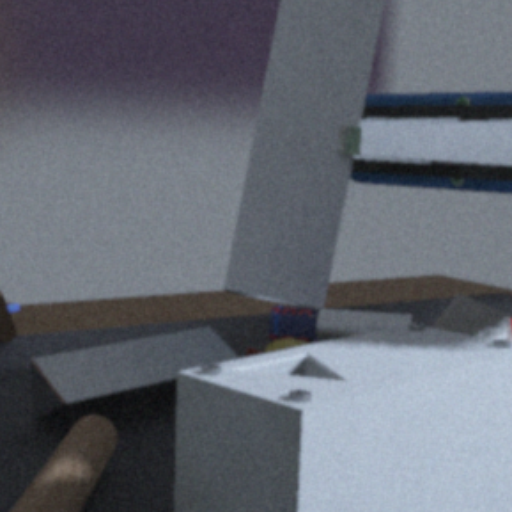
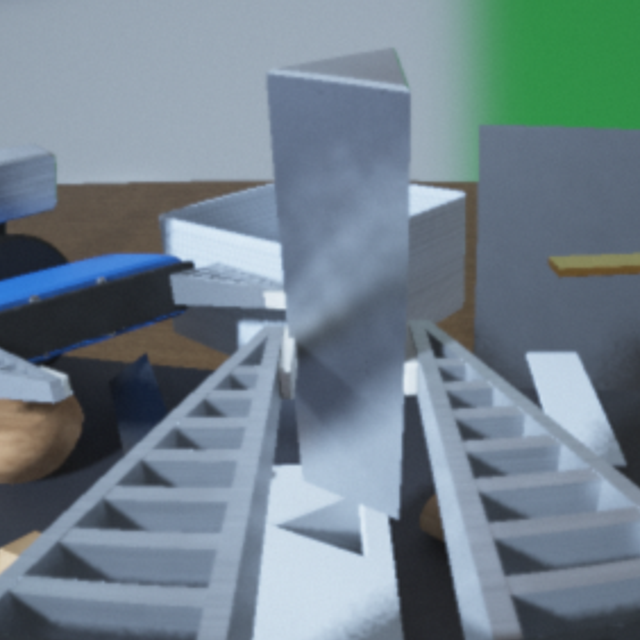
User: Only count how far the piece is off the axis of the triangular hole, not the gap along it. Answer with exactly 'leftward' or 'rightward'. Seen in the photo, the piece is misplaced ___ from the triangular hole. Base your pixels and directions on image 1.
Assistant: leftward

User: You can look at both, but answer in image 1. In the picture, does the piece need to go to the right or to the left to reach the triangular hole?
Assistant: It needs to go to the right.

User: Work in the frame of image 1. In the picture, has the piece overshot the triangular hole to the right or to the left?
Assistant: It has overshot to the left.

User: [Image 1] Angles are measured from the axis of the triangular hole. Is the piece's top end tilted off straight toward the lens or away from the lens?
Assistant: Away from the lens, 10.2 degrees.

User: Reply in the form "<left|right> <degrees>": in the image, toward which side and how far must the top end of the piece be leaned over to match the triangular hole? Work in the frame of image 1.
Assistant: left 8.8

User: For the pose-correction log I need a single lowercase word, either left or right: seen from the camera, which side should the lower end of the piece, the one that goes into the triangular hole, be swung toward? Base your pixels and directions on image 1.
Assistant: right

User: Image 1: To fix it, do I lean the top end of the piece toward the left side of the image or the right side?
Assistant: Left side

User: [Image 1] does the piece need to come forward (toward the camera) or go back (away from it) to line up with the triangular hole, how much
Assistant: forward, 6.9 mm
